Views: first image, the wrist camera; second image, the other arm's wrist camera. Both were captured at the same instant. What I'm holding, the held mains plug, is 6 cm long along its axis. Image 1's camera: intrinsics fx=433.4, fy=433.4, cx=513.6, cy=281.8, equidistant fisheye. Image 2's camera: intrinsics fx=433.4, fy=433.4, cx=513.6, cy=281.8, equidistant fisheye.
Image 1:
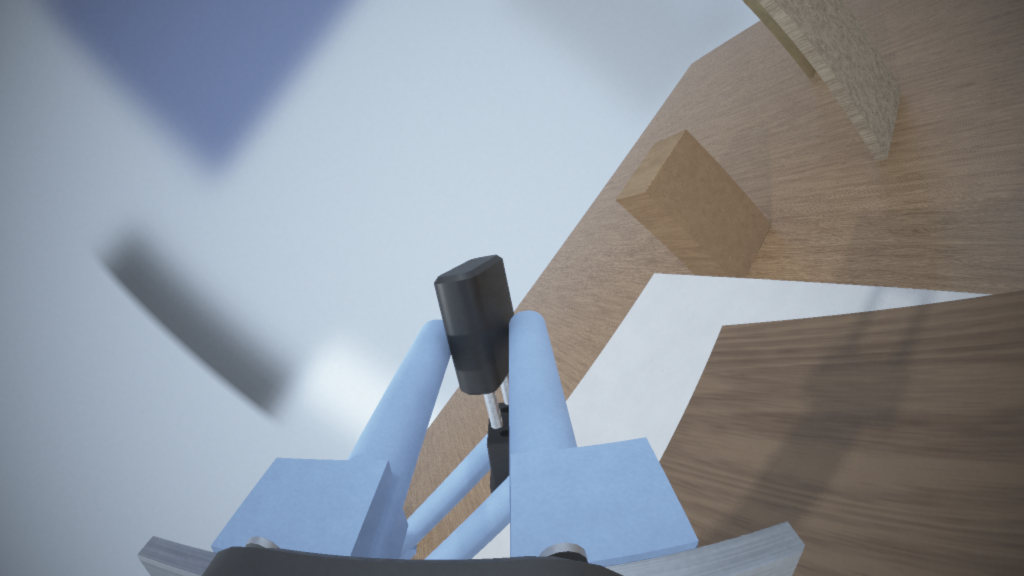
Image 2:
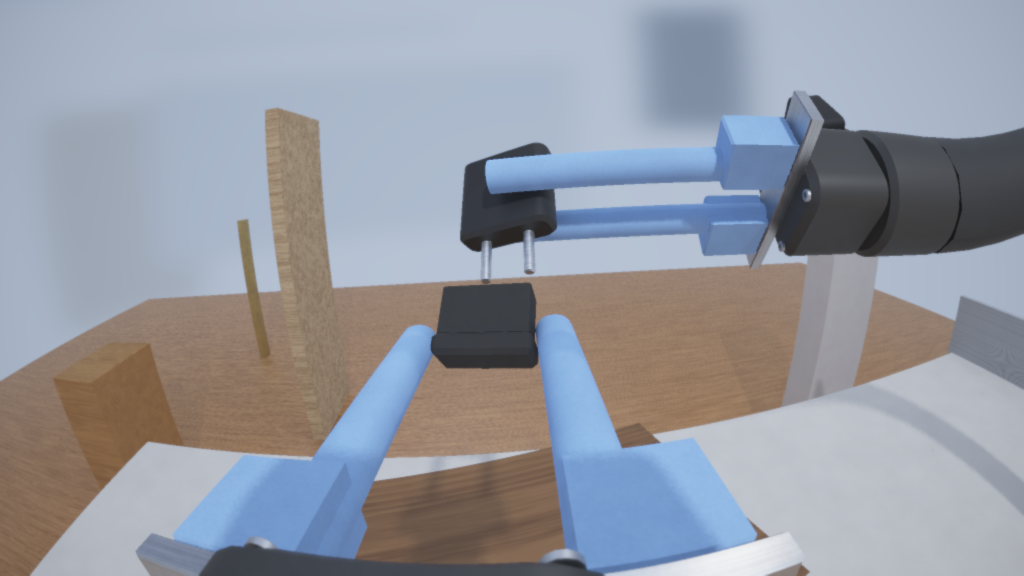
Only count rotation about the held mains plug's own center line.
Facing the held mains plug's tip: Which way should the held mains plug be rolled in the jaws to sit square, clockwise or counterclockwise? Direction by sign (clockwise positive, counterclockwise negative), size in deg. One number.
+14
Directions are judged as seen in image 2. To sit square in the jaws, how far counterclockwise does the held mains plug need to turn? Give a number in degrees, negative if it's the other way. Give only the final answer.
-14
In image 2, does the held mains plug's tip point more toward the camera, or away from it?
toward
